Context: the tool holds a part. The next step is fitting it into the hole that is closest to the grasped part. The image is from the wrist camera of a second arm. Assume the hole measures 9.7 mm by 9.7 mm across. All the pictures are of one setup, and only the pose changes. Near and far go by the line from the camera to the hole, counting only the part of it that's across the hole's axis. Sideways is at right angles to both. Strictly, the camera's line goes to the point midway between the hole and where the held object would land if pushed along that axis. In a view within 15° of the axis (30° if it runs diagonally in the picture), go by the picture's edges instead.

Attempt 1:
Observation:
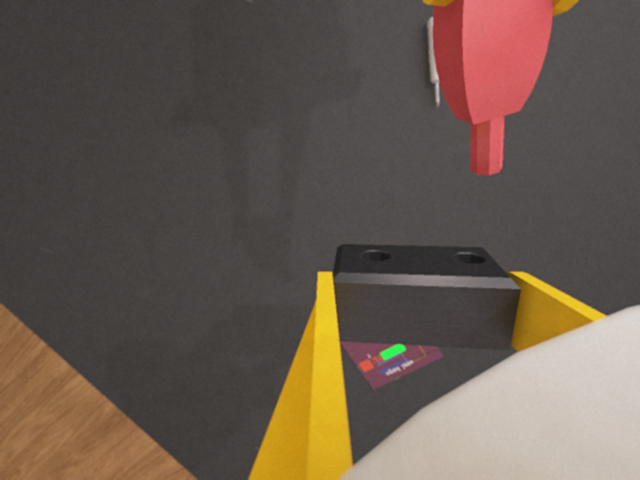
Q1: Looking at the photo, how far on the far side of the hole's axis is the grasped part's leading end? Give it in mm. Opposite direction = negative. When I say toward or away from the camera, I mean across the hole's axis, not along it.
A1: +2
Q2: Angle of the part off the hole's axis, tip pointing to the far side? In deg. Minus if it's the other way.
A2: +18
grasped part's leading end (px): (485, 169)
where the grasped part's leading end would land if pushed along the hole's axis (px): (474, 256)

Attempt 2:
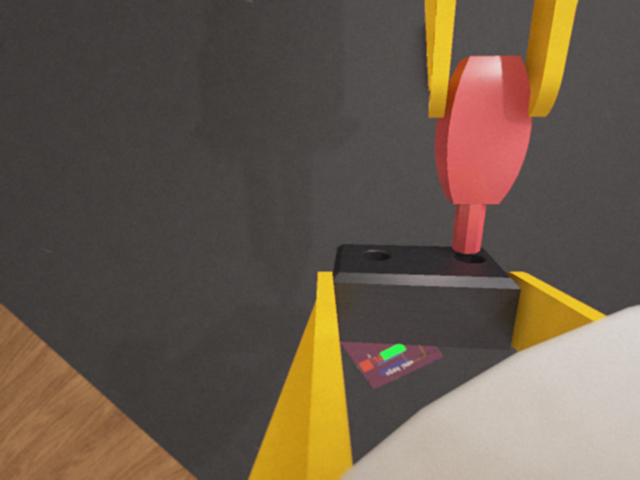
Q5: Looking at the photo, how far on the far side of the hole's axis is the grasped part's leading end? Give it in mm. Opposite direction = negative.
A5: +5
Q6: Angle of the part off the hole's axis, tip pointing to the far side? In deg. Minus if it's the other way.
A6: 0
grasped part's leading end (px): (465, 249)
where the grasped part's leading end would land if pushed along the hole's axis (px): (465, 252)

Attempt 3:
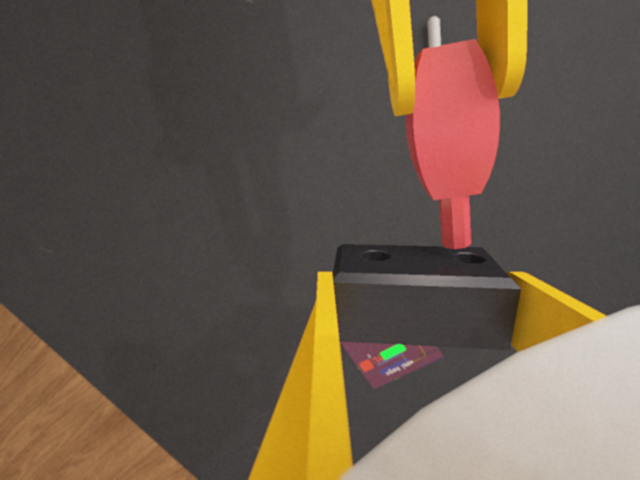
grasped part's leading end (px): (456, 244)
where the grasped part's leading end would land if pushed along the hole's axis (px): (454, 257)

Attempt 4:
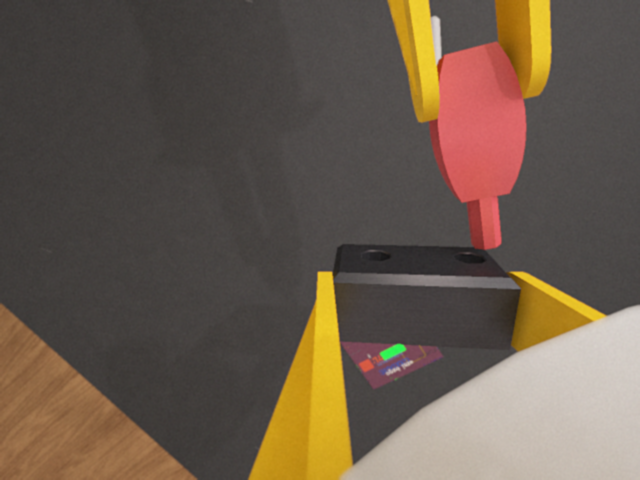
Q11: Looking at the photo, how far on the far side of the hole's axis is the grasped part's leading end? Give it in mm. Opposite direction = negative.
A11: +3
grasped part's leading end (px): (486, 244)
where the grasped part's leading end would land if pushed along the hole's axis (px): (484, 256)

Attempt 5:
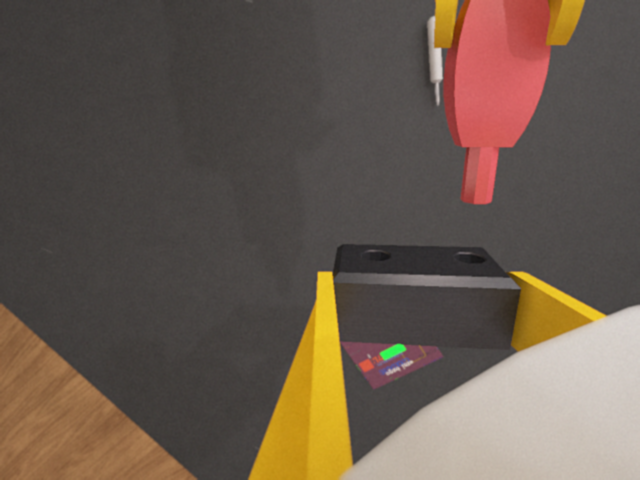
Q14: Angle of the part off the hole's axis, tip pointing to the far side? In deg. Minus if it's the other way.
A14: 0
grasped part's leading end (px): (475, 201)
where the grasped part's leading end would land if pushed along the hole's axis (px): (468, 257)

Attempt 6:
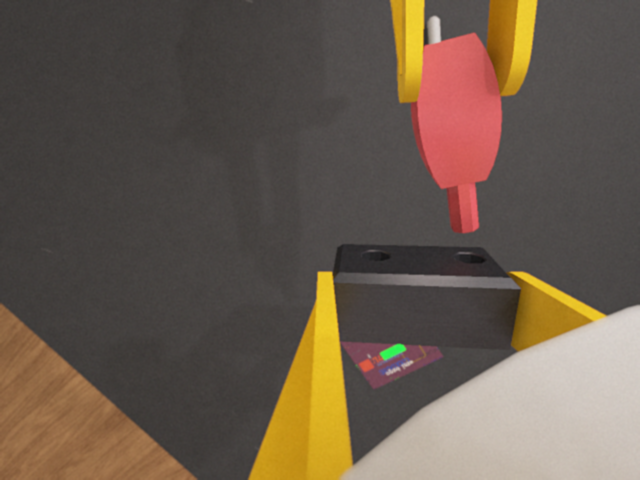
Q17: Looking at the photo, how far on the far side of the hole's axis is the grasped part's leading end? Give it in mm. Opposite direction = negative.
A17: +9
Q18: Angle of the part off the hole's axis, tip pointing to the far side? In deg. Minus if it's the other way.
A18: +7
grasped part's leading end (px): (464, 228)
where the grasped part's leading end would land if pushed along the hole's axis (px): (462, 248)

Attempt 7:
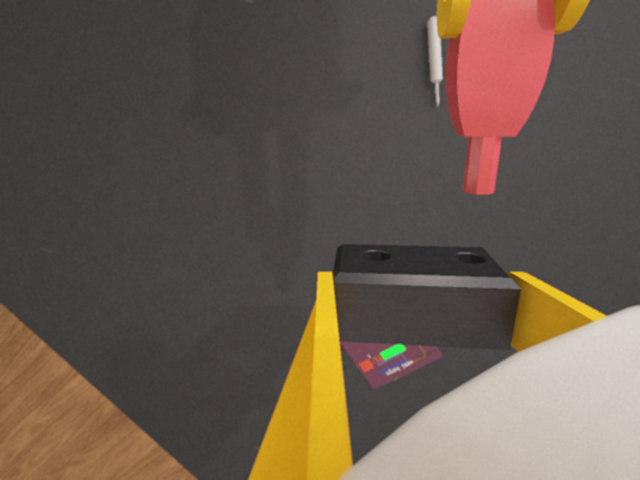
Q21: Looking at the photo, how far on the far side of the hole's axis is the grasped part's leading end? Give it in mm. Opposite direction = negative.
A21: 0
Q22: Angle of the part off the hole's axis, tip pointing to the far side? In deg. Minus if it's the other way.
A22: 0
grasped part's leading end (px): (477, 191)
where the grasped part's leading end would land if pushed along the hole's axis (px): (469, 257)
